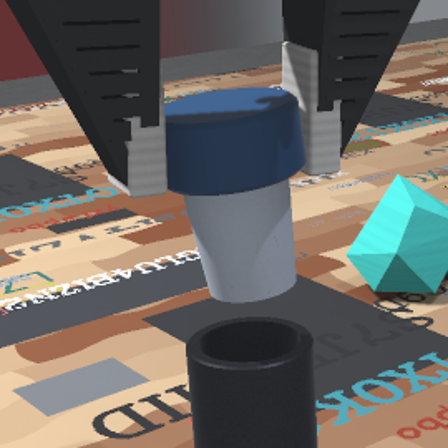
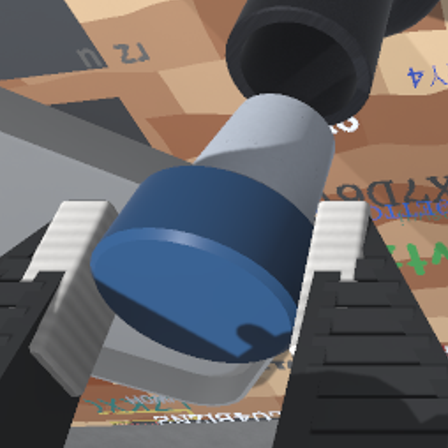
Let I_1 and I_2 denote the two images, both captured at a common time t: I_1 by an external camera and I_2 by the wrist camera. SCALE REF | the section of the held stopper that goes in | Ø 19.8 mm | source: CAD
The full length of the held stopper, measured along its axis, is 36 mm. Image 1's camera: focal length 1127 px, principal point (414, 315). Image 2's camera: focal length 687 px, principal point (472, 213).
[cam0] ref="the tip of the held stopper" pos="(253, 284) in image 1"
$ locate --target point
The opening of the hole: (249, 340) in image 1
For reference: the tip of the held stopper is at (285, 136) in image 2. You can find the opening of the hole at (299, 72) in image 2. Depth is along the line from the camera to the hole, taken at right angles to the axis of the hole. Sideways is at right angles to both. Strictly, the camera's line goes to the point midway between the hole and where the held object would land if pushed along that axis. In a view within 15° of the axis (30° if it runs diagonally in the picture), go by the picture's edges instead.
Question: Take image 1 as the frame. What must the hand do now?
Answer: Tilt the held stopper's back end 6 degrees to the right, pivoting on its leading end. Move the held stopper 1 mm to the left and 3 mm away from the viewer. Then guide it straight in.
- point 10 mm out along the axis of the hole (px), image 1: (246, 294)
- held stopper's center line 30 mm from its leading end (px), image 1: (227, 135)
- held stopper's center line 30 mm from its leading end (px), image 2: (212, 273)
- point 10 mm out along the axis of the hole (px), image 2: (285, 108)
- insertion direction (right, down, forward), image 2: [0.05, -0.73, 0.68]
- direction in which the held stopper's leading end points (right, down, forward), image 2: [0.14, -0.70, 0.70]
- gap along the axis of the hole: 13 mm
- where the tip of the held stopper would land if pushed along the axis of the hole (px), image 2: (302, 88)
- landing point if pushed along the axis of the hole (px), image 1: (257, 346)
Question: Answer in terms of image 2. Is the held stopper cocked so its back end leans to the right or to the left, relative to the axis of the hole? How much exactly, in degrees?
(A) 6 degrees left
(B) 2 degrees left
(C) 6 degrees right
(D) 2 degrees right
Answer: A
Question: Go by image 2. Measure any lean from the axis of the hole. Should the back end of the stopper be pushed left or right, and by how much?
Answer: Right, 6°
